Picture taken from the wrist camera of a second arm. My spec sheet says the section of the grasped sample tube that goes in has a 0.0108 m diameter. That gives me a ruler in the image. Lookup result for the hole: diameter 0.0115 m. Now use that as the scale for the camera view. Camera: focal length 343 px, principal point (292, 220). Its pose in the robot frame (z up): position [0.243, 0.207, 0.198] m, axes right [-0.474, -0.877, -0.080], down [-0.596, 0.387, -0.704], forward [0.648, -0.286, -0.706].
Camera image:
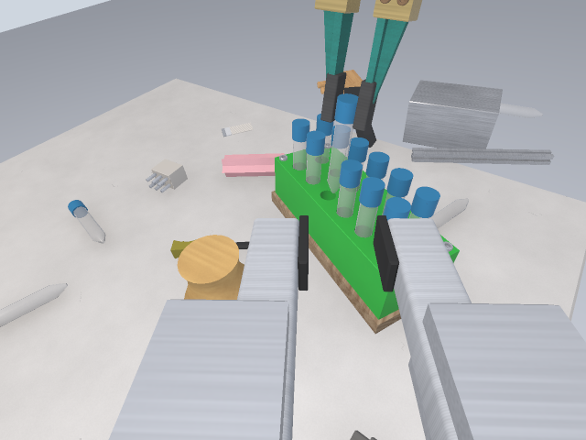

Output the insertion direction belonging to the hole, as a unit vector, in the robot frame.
[0.00, 0.11, -0.99]

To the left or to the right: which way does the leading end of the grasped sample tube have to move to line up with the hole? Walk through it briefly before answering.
Leading end at (333, 192), hole at (328, 195)
Gap along the axis ≈ 6.5 mm
Pushed straight in, it lands at (332, 199)
Its miss has a component of 5.0 px to the right
Scale that way ≈ 1.41 px/mm
Offset = 5.0 / 1.41 = 3.5 mm
=> Left

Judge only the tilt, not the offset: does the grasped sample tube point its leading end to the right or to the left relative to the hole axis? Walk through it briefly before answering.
Leading end at (333, 192)
50 mm back along its center line: (344, 126)
If it were straight, that would be at (341, 125)
The difference has a component of 3.1 px to the right
At about 1.69 px/mm, that's 3.1 / 1.69 = 1.8 mm
Its tail end leans asin(1.8 / 50) = 2° that way, so its leading end points to the left
=> Left

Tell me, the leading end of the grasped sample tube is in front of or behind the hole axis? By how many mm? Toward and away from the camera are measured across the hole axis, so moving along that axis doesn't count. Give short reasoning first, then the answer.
Leading end at (333, 192), hole at (328, 195)
Gap along the axis ≈ 6.5 mm
Pushed straight in, it lands at (332, 199)
Its miss has a component of 3.9 px toward the viewer
Scale that way ≈ 0.87 px/mm
Offset = 3.9 / 0.87 = 4.5 mm
=> In front, 4.5 mm

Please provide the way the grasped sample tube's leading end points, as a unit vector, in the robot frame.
[0.03, 0.13, -0.99]

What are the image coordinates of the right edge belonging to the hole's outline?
(336, 196)

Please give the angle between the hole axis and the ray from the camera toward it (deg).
52°

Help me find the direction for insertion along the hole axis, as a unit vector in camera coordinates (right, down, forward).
[-0.02, 0.74, 0.67]
